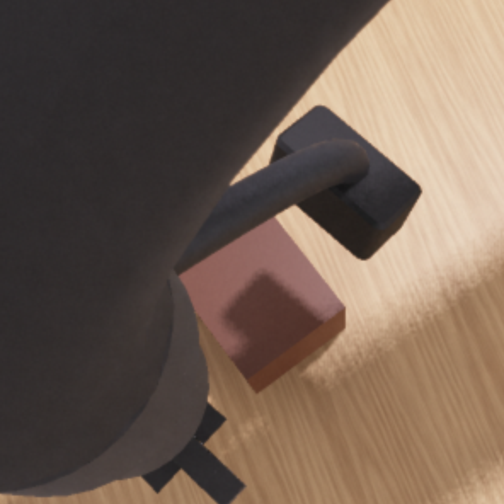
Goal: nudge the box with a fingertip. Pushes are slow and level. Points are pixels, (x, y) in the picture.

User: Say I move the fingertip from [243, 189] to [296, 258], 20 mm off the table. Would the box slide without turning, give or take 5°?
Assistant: No.
